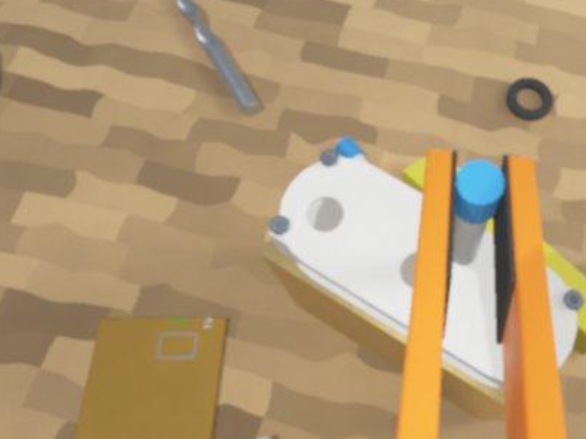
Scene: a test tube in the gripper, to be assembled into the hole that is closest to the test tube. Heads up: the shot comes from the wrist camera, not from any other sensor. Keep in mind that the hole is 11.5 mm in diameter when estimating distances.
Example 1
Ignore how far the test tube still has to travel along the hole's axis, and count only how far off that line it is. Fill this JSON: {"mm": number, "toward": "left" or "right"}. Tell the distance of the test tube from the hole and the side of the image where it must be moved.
{"mm": 12, "toward": "left"}
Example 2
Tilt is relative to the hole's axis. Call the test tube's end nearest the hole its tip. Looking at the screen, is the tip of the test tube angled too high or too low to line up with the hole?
Too low
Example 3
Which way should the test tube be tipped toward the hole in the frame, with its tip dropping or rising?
rising
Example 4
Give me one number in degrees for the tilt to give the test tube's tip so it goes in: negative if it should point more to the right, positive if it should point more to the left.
+3°
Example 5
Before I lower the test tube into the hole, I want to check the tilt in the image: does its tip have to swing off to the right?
No
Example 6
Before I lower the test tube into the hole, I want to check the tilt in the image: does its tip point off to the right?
Yes
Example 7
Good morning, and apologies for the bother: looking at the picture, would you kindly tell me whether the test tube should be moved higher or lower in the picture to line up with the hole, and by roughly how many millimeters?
Lower, by 3 mm
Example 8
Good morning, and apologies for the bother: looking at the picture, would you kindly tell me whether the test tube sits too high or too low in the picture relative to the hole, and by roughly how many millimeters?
Too high, by 3 mm
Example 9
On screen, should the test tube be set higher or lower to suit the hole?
lower
